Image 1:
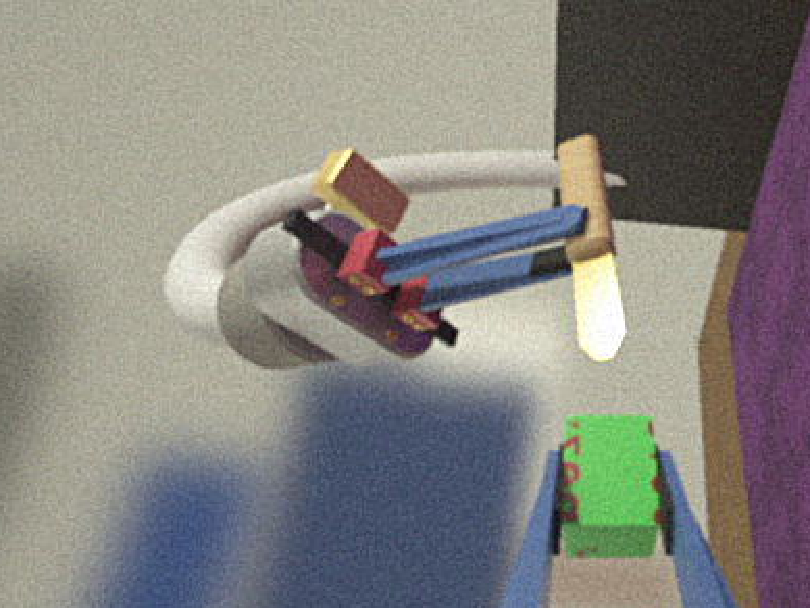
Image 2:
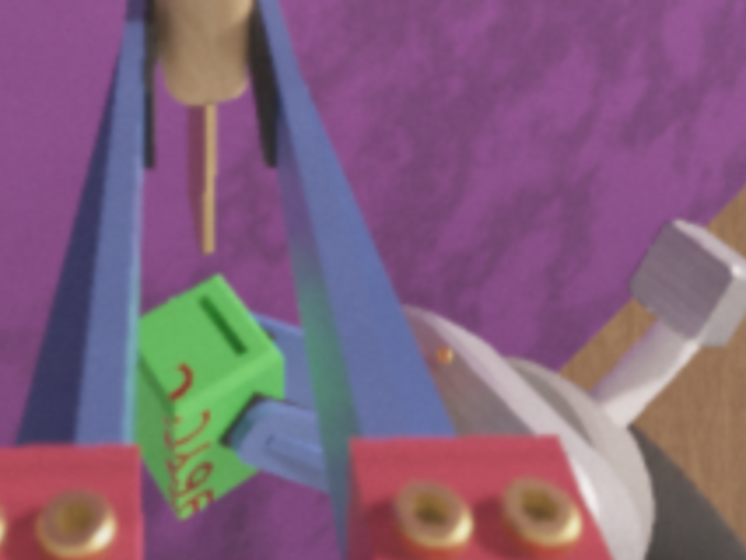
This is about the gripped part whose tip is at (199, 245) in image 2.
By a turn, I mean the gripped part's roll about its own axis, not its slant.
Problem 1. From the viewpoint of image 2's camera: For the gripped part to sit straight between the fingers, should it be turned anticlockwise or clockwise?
clockwise
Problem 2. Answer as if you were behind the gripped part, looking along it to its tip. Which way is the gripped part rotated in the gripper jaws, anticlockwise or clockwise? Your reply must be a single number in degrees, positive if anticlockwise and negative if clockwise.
12
